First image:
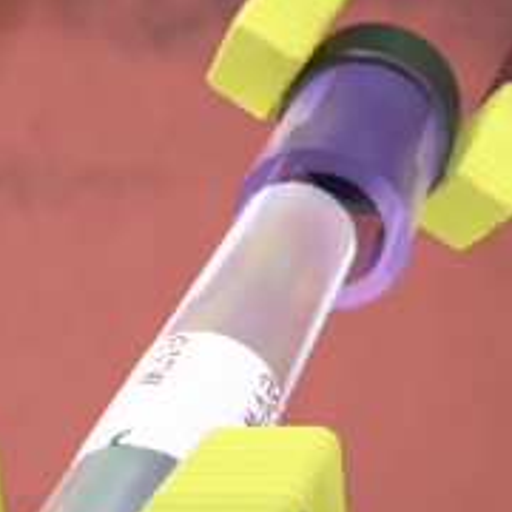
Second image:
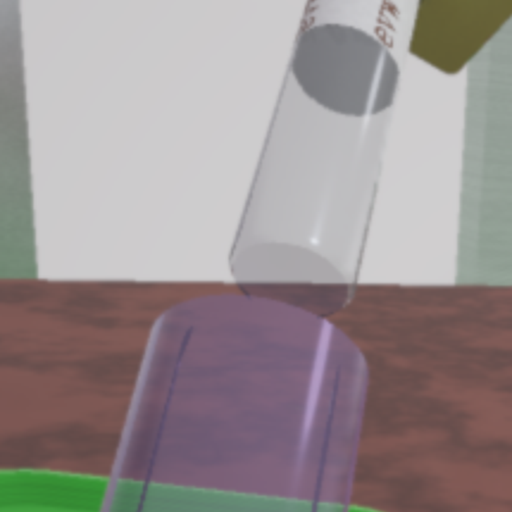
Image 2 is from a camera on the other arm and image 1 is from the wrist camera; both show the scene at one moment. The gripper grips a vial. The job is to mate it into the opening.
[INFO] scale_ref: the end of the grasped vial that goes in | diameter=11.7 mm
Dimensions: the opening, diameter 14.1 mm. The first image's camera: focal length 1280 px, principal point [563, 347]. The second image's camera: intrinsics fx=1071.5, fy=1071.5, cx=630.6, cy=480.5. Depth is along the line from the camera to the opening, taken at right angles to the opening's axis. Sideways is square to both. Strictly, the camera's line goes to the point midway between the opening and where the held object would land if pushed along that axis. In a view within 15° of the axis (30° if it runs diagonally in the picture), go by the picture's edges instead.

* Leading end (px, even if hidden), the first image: [301, 231]
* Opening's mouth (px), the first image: [321, 231]
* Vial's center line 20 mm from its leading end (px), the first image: [246, 328]
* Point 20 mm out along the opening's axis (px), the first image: [280, 320]
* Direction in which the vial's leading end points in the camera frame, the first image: [0.07, -0.51, 0.86]
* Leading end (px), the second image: [291, 282]
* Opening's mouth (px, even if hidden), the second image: [262, 362]
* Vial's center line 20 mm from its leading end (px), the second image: [328, 138]
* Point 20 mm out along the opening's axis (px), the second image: [296, 204]
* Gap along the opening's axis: 7.4 mm
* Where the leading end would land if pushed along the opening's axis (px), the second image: [278, 345]
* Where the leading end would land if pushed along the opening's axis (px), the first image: [315, 202]
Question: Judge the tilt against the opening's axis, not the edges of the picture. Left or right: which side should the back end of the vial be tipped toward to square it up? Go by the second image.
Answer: Left
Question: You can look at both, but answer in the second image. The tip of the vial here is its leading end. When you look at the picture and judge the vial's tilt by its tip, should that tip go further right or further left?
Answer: The tip should go further right.
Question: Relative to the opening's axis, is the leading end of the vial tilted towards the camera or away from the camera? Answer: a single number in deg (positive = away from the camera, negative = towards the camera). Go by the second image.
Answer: -1.2
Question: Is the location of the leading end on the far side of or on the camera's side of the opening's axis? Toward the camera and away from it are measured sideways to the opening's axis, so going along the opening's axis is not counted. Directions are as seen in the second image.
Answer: Camera's side
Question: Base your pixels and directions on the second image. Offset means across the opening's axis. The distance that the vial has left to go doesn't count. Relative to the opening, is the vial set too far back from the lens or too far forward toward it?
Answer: Too far forward toward the lens, 3.3 mm.
